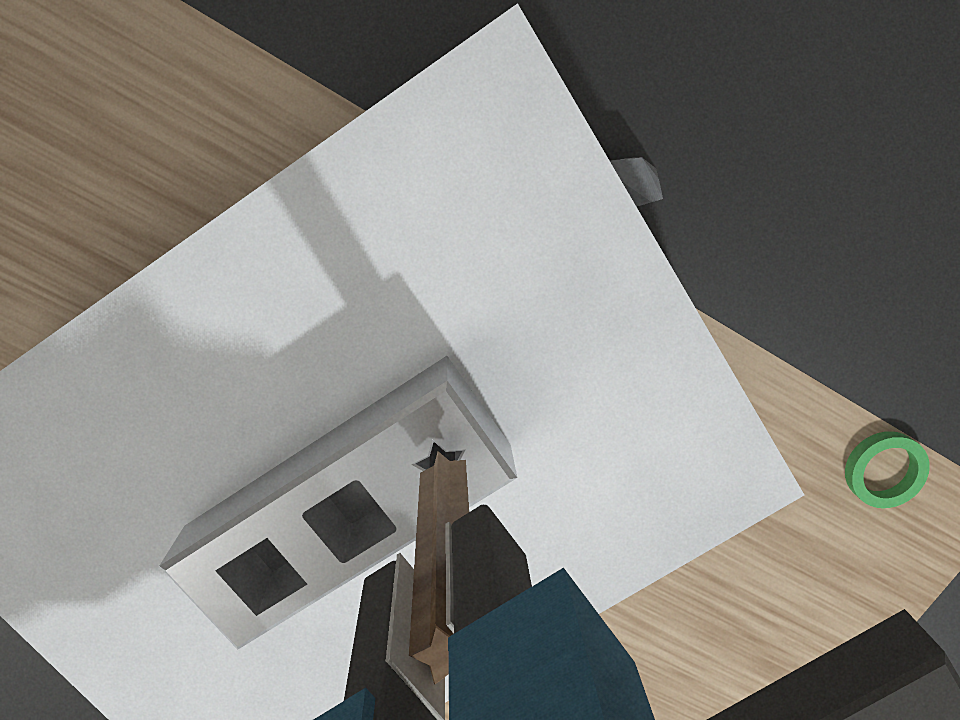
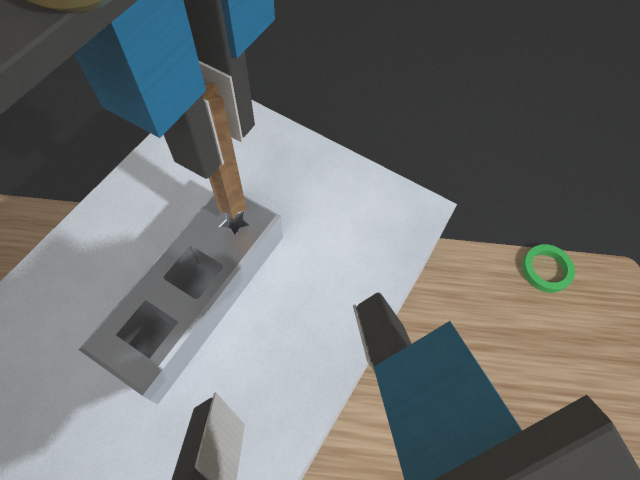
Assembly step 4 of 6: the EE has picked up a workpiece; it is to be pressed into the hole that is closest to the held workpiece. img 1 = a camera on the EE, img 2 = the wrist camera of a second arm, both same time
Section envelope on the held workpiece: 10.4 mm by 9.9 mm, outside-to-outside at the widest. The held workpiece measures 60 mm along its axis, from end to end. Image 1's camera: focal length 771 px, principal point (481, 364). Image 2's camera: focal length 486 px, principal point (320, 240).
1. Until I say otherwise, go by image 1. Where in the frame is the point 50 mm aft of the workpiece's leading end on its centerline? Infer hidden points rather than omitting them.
(446, 613)
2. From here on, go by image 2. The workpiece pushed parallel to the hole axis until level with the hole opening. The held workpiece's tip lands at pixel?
(235, 217)
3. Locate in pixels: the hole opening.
(234, 221)
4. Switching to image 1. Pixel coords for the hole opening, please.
(440, 465)
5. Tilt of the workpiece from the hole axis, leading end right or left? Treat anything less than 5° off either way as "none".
none
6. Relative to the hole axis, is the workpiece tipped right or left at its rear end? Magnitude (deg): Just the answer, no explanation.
0.0°
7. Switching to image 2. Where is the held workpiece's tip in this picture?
(233, 207)
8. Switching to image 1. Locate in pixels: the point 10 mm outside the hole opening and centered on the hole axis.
(440, 485)
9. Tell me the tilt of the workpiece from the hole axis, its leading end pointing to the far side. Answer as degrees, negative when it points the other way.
0.0
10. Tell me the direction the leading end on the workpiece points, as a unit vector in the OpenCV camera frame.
[-0.05, -0.31, 0.95]
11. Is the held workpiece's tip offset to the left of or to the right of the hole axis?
Right
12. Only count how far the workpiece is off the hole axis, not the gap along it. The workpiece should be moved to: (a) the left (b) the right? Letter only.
a
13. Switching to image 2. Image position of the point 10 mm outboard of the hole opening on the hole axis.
(231, 208)
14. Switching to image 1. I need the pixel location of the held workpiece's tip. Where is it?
(445, 472)
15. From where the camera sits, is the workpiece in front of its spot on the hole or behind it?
in front
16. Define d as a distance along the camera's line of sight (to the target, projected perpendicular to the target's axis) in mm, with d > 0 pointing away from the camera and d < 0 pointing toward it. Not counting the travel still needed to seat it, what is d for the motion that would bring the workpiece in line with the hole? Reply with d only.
2
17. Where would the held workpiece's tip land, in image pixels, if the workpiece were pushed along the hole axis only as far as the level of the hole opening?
(445, 458)
